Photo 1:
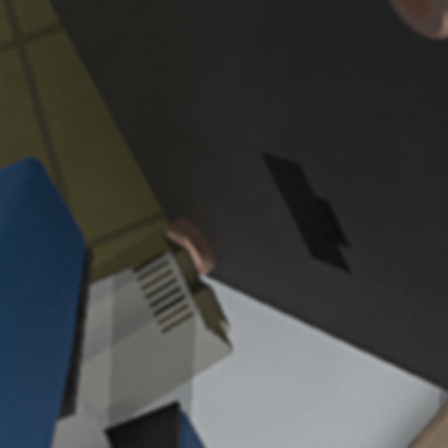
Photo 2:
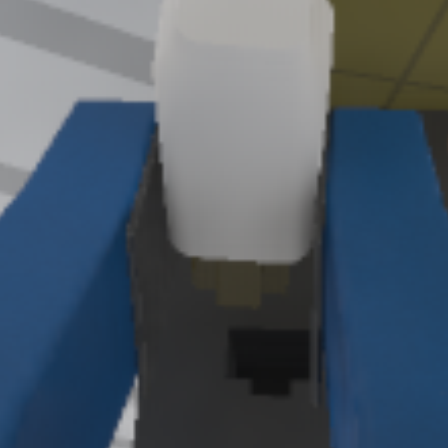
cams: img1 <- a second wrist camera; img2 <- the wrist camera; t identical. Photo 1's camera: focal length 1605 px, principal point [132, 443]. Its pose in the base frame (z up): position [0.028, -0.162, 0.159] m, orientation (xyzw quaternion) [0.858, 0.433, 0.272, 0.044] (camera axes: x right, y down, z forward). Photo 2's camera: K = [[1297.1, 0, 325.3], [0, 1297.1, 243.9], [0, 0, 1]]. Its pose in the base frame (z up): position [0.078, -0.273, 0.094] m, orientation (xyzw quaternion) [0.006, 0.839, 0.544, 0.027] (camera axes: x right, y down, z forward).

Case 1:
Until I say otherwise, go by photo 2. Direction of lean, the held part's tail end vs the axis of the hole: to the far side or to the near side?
far side

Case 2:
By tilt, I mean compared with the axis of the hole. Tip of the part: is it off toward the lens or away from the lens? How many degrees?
Toward the lens, 3.3°

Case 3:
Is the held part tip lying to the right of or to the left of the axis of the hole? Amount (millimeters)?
left, 2.2 mm

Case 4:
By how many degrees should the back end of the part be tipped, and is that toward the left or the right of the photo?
4.3°, toward the left.

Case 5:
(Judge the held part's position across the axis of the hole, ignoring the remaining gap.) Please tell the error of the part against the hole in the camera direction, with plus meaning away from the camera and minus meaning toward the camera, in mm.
+8.3 mm

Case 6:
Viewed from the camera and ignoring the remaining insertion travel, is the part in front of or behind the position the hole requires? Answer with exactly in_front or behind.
behind
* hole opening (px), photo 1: [306, 212]
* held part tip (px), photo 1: [197, 290]
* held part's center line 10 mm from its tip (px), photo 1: [106, 345]
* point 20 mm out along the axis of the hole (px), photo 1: [129, 344]
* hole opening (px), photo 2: [272, 354]
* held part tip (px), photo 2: [242, 268]
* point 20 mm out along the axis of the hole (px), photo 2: [265, 296]
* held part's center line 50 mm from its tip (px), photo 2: [245, 19]
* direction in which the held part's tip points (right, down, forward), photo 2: [-0.06, 0.47, 0.88]
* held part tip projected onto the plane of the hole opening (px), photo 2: [247, 297]
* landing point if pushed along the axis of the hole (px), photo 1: [279, 229]

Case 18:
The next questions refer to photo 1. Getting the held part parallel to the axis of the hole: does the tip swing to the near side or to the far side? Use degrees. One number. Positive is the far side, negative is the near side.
+2.0
